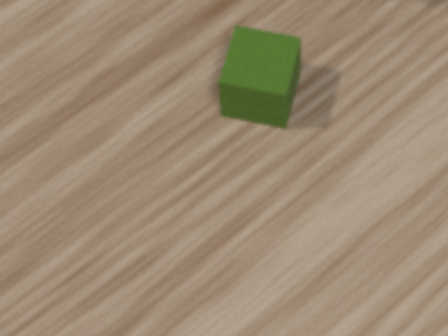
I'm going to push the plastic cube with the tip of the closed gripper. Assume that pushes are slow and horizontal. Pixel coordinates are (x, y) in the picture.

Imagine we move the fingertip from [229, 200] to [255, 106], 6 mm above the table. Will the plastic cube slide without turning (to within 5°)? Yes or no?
Yes
